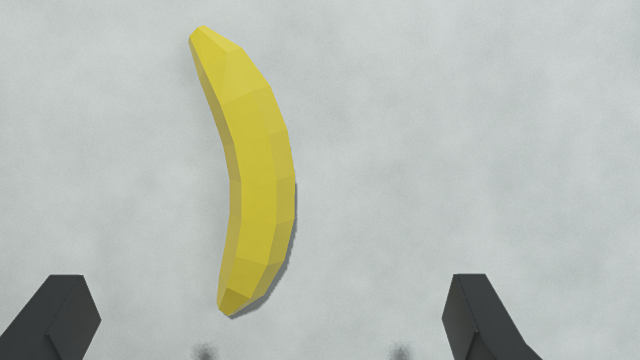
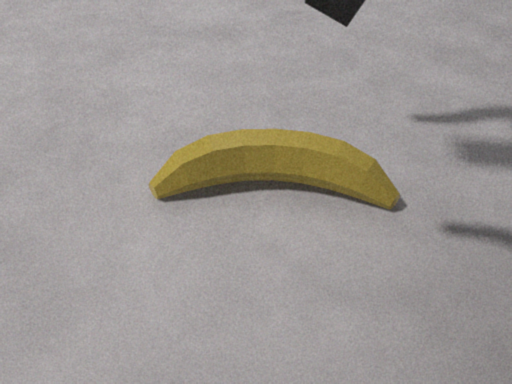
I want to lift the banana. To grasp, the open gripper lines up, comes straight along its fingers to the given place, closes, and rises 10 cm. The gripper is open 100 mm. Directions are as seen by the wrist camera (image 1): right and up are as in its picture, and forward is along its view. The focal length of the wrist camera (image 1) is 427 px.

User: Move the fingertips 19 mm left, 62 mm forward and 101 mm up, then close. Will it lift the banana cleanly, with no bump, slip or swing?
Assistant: No
